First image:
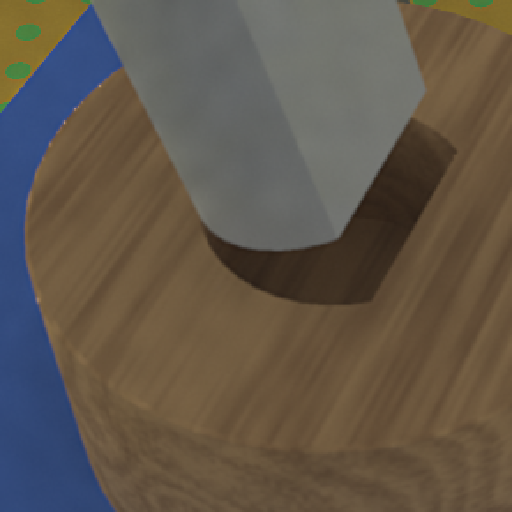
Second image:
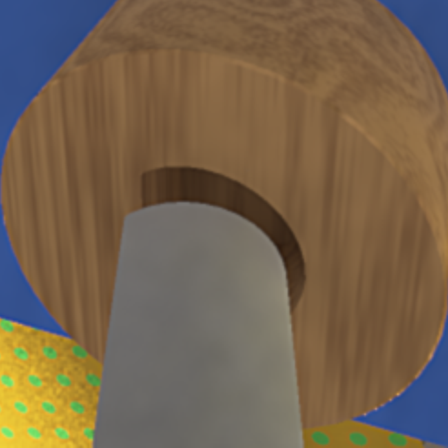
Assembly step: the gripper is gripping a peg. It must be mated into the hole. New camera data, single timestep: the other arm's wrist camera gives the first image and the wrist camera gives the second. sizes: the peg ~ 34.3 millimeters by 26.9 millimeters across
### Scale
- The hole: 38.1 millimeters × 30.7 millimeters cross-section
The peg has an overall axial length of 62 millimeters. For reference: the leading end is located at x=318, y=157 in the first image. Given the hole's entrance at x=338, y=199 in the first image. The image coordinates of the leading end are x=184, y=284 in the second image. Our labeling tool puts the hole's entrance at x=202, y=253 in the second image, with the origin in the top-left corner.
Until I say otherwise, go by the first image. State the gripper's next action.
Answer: Swing the peg's rear end 15.0 deg right and 7.1 deg to the near side, pivoting on its leading end. Move the peg 2.2 mm right and 3.3 mm to the far side. Then guide it straight in.
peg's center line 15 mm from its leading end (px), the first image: x=278, y=63
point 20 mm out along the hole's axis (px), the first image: x=330, y=87
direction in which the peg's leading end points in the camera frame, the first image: [0.28, 0.62, 0.74]
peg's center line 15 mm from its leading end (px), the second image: x=181, y=362
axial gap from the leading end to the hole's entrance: 11.3 mm
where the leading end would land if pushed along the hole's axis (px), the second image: x=204, y=236
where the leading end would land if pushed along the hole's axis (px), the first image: x=323, y=218

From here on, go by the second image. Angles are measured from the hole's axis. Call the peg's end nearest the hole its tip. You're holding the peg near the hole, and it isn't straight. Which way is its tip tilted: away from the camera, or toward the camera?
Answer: away

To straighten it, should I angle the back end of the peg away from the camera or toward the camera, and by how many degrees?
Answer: Away from the camera, 5.8 degrees
